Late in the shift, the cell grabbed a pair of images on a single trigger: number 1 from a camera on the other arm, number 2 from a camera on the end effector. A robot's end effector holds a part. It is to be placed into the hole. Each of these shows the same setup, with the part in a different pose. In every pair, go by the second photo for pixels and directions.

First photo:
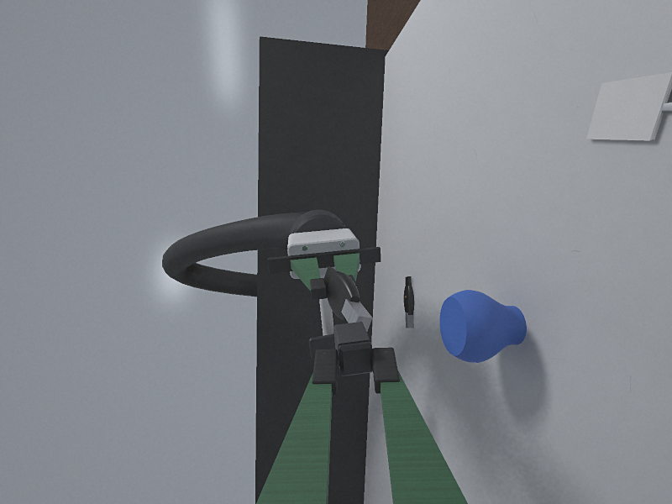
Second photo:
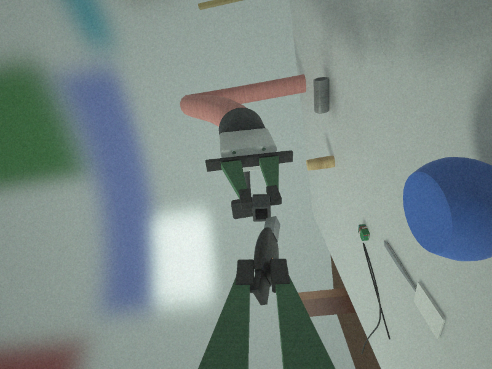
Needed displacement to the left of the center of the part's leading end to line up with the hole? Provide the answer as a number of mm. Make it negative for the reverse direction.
9.1
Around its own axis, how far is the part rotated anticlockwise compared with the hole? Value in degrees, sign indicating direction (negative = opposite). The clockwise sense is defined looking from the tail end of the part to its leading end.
22
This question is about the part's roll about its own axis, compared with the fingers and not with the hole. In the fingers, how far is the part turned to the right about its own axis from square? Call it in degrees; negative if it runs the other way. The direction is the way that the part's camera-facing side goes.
-22
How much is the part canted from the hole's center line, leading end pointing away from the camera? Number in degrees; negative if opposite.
-4
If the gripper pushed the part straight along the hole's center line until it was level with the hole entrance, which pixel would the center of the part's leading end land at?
(272, 215)
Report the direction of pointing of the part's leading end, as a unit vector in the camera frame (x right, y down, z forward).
[0.19, -0.49, 0.85]

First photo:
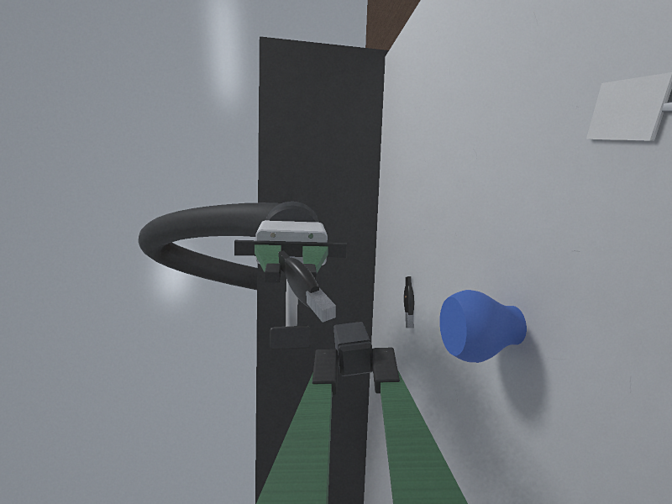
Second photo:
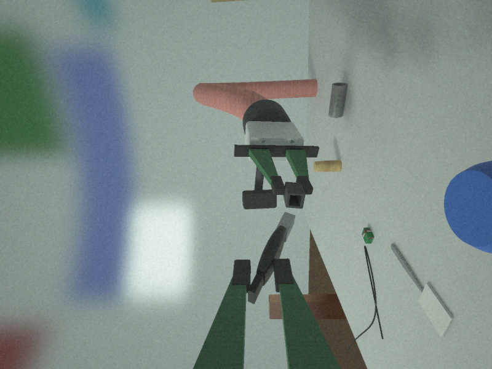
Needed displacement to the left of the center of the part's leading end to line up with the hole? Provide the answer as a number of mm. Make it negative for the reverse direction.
-8.2
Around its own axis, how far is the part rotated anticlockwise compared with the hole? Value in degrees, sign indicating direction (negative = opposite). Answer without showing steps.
1
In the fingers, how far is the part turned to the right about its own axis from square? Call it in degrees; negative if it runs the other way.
4
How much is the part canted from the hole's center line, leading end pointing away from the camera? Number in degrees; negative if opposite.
-6
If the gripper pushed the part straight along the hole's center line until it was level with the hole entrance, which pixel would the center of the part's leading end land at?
(286, 202)
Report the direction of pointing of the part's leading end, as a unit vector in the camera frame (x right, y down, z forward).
[0.43, -0.57, 0.70]

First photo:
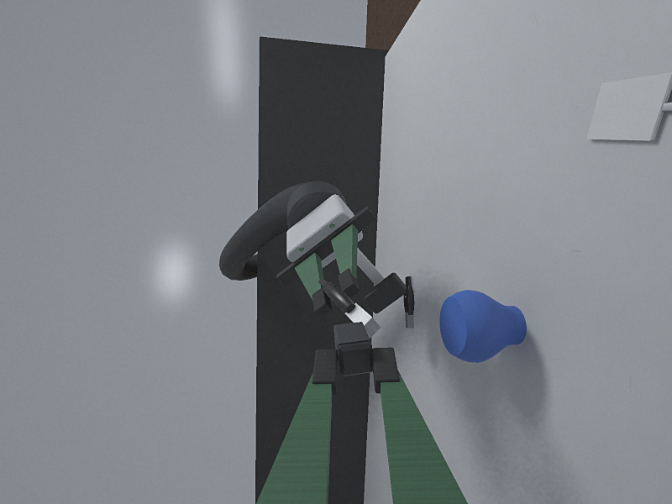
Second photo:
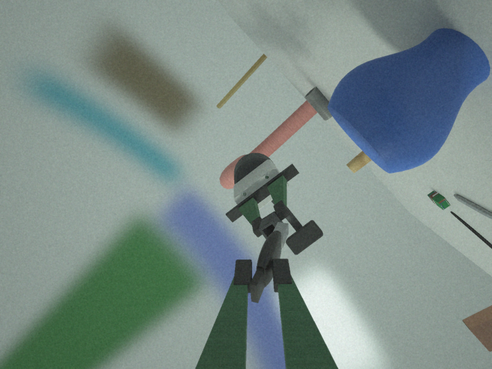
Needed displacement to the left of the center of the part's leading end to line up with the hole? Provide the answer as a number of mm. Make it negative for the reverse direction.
9.8
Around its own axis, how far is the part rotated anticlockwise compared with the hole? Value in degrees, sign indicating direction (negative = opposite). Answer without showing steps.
-35
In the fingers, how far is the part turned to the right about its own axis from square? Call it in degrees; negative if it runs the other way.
-2
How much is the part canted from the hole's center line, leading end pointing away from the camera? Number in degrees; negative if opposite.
-11
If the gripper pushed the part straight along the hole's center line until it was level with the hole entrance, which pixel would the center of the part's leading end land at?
(283, 225)
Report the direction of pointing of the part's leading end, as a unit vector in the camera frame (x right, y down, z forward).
[0.35, -0.39, 0.85]

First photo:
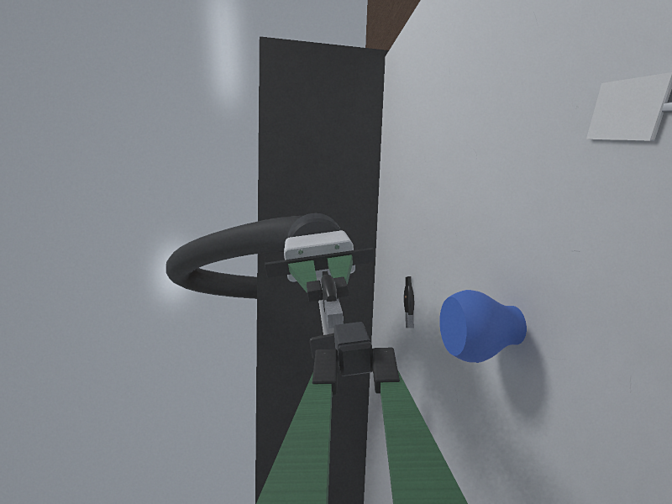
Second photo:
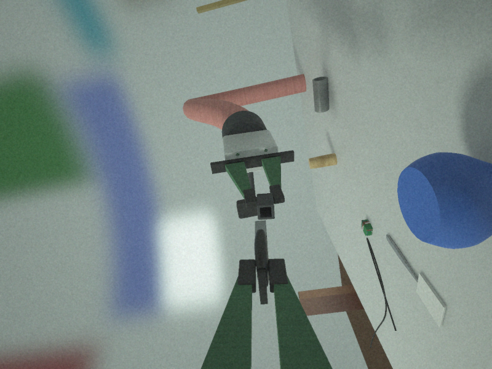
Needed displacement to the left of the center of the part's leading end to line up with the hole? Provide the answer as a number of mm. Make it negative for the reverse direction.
-5.1
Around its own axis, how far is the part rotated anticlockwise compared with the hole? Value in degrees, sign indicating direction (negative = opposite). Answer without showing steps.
1
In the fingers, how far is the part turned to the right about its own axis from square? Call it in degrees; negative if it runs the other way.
-3
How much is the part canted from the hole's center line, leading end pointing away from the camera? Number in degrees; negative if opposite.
0
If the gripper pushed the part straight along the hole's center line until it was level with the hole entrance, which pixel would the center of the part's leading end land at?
(260, 212)
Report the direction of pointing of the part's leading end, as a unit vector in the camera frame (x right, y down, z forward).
[0.02, -0.42, 0.91]

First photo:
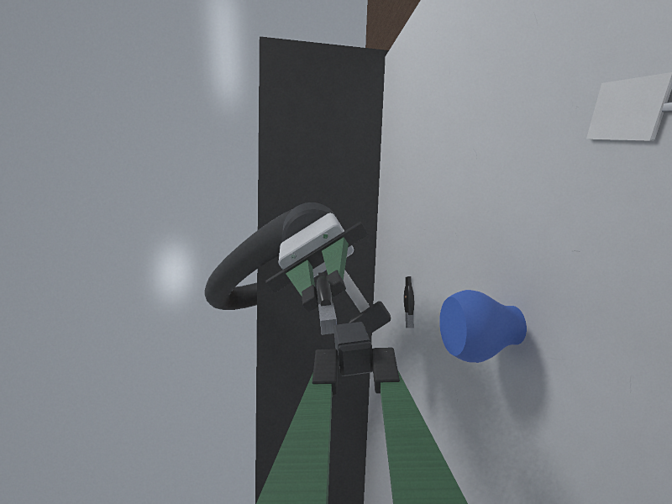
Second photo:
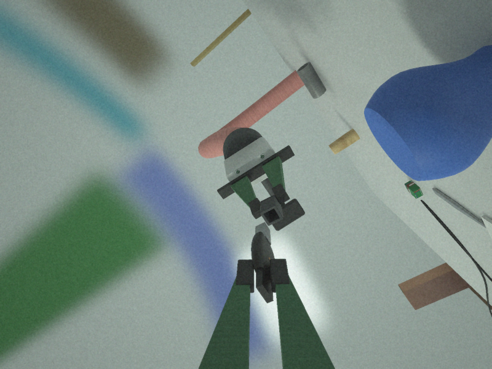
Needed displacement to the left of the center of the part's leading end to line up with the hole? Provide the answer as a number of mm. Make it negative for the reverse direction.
-7.8
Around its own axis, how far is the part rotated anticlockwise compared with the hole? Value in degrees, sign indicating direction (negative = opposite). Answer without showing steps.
-1
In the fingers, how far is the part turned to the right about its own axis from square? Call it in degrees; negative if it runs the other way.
-27
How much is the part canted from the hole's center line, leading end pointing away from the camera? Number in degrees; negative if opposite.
0
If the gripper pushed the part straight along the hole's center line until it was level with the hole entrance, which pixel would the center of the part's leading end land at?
(262, 221)
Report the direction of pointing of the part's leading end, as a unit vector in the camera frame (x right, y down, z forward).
[0.03, -0.37, 0.93]

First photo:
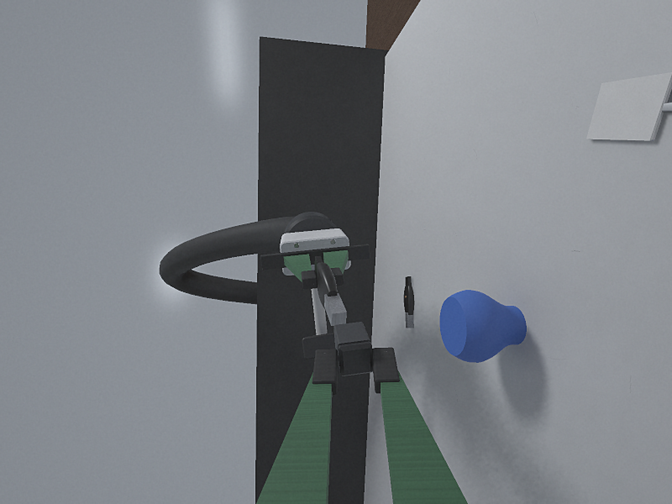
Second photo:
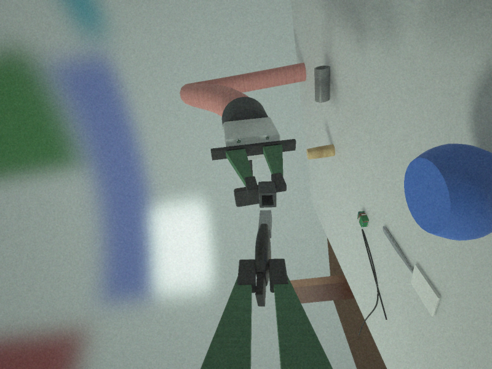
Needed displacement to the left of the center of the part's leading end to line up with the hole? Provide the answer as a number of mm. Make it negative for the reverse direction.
-2.6
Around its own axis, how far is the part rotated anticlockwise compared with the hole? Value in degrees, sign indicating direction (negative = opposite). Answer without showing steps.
5
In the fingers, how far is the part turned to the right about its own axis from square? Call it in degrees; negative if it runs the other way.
-5
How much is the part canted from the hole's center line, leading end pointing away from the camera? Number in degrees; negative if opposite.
-10
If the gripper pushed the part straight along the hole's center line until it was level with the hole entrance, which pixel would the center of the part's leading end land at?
(264, 199)
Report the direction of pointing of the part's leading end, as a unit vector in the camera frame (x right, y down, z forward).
[0.10, -0.62, 0.78]
